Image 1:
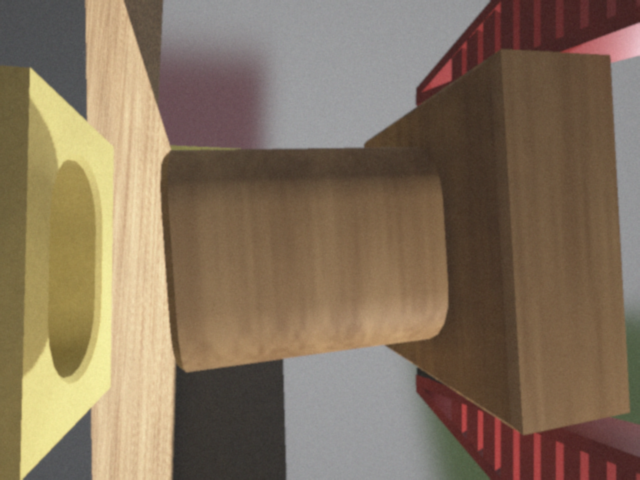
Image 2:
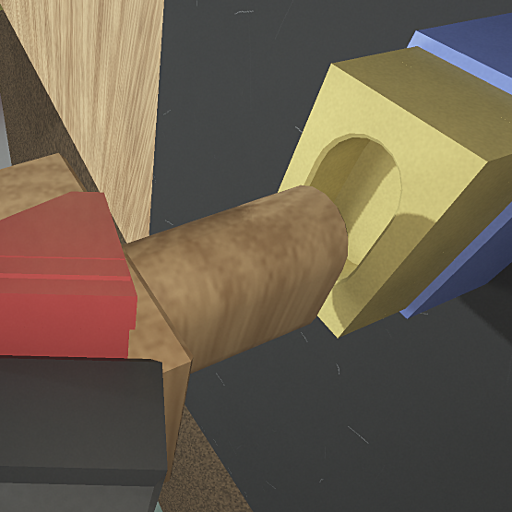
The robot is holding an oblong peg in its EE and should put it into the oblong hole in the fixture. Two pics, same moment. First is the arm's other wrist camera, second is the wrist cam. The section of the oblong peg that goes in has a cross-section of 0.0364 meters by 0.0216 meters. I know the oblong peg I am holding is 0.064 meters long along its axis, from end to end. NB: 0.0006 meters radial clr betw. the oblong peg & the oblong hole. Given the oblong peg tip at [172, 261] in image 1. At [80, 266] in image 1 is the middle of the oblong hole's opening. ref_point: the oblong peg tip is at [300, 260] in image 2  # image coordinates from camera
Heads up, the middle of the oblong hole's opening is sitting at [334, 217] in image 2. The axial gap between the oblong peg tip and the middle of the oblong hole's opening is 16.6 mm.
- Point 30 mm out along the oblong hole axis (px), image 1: [252, 264]
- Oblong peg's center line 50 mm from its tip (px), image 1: [442, 240]
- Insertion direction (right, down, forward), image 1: [-0.98, 0.00, -0.21]
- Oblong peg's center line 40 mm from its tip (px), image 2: [141, 321]
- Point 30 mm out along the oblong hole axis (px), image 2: [232, 251]
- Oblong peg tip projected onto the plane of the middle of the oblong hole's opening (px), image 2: [356, 241]
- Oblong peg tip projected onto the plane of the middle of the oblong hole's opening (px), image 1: [61, 262]
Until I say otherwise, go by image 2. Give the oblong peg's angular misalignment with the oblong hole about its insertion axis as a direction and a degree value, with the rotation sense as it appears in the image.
anticlockwise 2.8 deg
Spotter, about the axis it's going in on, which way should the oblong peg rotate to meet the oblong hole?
Clockwise
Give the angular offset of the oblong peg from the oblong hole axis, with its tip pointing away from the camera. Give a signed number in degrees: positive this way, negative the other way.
-4.0
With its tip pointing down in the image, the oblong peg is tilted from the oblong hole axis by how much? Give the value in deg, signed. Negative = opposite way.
-1.1
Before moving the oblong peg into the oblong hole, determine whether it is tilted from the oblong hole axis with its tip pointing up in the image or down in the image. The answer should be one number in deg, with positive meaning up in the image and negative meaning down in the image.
+1.1
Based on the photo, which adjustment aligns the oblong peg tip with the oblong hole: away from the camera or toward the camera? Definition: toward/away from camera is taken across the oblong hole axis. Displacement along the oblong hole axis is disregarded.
Away
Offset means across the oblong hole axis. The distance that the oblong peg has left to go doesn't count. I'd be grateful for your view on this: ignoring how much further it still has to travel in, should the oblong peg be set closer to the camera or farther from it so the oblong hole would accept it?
farther
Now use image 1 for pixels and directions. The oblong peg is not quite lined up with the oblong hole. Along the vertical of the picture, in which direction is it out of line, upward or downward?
Upward
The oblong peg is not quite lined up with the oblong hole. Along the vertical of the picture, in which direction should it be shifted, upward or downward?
Downward
